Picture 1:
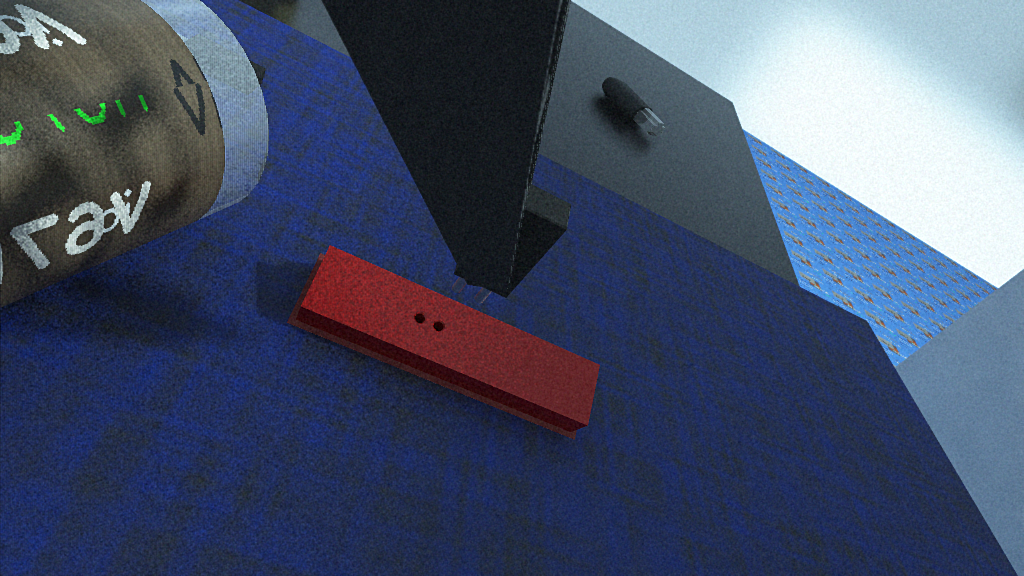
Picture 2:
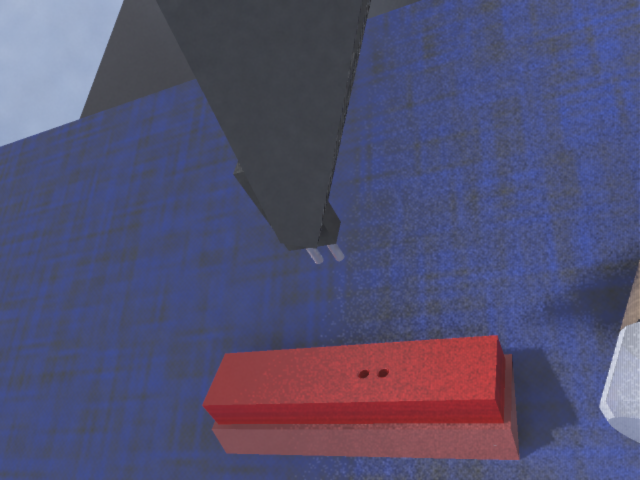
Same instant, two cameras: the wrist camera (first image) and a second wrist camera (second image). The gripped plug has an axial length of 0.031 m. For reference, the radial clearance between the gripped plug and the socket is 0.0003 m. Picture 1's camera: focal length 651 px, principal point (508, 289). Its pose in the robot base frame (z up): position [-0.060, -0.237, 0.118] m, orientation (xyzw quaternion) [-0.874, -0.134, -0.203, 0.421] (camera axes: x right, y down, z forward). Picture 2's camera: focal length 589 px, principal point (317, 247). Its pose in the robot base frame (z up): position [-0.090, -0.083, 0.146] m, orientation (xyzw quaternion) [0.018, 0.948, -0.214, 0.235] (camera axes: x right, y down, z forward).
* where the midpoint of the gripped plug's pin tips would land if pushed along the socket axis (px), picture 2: (378, 352)
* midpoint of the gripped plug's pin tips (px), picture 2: (329, 259)
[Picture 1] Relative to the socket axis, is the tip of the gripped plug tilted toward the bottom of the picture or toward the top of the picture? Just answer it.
down
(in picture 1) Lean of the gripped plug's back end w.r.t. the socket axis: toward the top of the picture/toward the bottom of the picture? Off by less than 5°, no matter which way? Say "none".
up
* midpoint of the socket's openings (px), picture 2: (373, 372)
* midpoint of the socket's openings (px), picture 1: (429, 321)
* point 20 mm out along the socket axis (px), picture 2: (343, 318)
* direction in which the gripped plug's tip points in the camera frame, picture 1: [-0.43, 0.49, 0.75]
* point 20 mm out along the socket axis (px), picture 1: (456, 291)
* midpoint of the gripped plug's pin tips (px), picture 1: (467, 294)
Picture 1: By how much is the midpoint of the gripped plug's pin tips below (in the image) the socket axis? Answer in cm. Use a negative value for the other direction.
0.60
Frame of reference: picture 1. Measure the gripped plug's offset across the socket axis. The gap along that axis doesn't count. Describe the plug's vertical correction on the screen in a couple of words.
Move it up
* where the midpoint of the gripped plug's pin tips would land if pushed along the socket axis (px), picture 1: (420, 343)
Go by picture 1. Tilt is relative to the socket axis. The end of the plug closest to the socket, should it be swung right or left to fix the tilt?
It should be swung right.
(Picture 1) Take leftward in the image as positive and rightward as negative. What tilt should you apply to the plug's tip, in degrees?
-2°
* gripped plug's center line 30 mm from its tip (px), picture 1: (537, 206)
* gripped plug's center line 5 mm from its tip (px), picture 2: (320, 244)
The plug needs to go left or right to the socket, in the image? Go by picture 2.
Left
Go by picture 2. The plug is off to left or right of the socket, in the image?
Right
